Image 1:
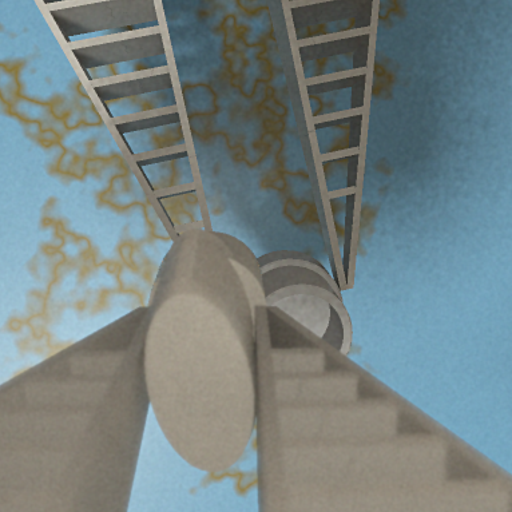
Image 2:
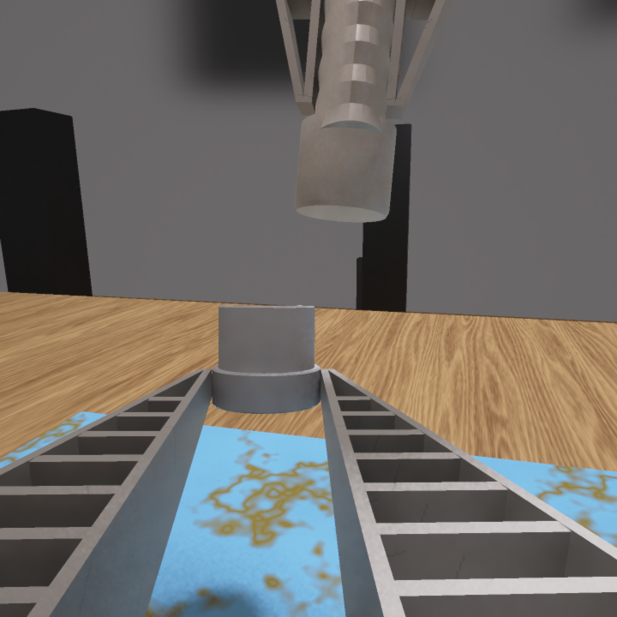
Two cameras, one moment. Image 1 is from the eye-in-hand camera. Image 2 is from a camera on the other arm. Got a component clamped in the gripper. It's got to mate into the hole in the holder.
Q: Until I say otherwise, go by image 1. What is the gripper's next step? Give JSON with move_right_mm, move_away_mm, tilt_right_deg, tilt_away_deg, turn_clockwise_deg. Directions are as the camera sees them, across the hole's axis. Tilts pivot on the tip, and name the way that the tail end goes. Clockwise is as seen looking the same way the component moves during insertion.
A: {"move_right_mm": 12.9, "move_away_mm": 24.7, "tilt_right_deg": 4, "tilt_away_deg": 2, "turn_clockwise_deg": 0}

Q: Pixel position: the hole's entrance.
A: (299, 337)

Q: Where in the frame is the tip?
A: (210, 280)

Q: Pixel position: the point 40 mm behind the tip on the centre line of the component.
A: (201, 369)

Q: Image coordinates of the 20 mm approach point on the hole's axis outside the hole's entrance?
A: (317, 375)

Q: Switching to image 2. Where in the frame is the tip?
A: (341, 214)

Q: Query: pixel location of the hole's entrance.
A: (267, 305)

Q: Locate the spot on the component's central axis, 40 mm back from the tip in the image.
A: (358, 13)

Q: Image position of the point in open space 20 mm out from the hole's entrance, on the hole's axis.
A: (267, 225)

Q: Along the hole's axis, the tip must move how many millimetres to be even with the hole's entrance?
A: 18.7 mm

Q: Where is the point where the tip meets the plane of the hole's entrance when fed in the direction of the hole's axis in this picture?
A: (340, 306)

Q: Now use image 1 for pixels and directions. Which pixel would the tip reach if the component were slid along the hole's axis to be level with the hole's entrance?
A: (205, 254)

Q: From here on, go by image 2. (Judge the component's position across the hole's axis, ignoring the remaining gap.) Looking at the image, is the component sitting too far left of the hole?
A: No

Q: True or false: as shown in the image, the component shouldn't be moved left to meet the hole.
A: False

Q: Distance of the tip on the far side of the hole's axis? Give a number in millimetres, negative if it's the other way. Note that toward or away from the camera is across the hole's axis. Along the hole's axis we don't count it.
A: -22.6

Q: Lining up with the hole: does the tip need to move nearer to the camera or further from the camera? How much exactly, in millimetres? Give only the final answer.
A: further, 22.6 mm
